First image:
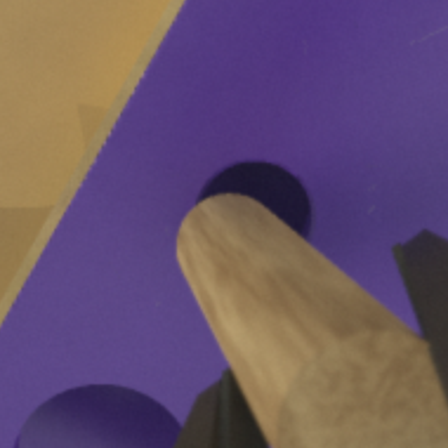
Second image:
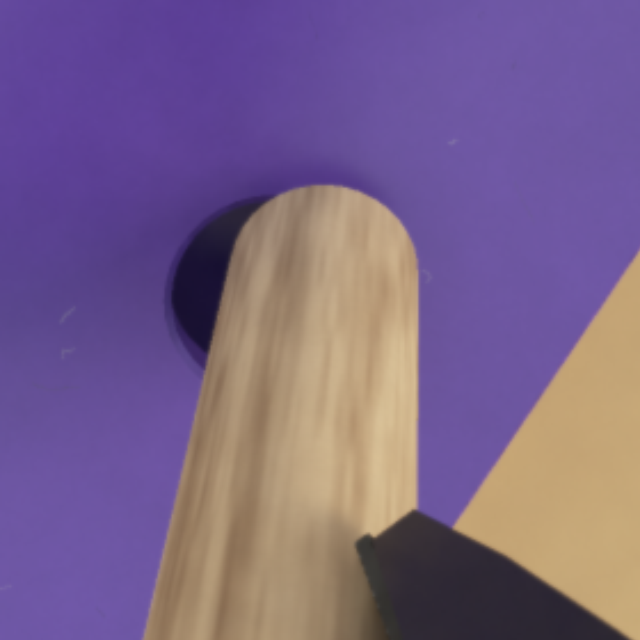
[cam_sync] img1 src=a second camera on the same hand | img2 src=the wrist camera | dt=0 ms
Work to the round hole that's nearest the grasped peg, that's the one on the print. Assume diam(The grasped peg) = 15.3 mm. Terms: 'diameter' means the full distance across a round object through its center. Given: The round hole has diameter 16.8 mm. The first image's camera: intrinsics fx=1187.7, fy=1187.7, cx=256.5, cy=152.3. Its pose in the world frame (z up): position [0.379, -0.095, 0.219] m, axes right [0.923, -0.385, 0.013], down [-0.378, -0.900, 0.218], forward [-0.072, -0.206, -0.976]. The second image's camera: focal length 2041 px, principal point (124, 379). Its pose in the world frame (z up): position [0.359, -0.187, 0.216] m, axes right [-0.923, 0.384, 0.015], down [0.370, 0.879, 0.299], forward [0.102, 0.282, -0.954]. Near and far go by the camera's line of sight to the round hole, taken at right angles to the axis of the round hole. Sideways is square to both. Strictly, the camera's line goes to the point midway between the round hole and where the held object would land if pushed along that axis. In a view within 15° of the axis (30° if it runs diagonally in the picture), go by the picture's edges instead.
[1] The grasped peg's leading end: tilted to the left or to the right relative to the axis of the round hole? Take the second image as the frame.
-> Right
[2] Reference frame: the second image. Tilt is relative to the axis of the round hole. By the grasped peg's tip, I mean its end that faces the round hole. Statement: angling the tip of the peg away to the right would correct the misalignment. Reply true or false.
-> false
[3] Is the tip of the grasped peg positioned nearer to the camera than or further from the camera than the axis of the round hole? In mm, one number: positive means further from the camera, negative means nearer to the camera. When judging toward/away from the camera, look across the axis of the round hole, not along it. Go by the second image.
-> -2
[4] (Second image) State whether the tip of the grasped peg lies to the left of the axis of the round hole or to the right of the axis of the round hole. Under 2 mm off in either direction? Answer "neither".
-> Right
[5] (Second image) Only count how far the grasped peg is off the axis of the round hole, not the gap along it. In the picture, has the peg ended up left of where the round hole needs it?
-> No
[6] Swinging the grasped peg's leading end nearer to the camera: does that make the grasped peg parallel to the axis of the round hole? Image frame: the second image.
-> No
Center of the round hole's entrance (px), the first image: (255, 217)
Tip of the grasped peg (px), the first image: (228, 246)
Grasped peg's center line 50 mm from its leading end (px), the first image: (293, 326)
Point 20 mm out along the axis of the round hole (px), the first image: (257, 258)
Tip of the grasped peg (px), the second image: (323, 273)
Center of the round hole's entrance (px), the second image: (271, 300)
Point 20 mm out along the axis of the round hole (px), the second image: (293, 370)
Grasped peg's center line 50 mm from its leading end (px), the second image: (288, 581)
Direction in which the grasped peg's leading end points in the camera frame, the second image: [0.13, -0.41, 0.90]
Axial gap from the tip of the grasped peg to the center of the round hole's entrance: 4 mm
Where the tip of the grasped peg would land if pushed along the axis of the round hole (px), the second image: (318, 262)
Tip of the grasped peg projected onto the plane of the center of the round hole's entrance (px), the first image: (229, 238)
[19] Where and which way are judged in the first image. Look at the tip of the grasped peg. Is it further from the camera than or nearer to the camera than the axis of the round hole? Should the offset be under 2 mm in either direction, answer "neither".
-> Further
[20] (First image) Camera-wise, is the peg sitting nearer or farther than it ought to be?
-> farther
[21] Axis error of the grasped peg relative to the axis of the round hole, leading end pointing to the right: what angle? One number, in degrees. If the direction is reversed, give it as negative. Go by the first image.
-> -8
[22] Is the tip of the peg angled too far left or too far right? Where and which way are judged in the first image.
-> Too far left
